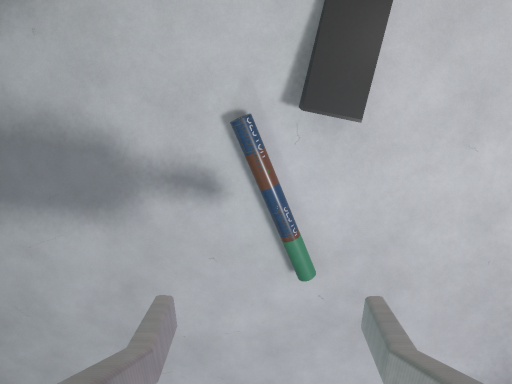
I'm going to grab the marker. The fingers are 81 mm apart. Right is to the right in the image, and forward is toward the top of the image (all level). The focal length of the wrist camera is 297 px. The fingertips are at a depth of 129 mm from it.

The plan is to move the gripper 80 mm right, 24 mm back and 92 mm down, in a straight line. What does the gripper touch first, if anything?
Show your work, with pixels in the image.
Path of the gripper's tip: (268, 313) to (373, 248)
Height above the table: 116 mm to 25 mm
Nothing is in the way.
Answer: Nothing
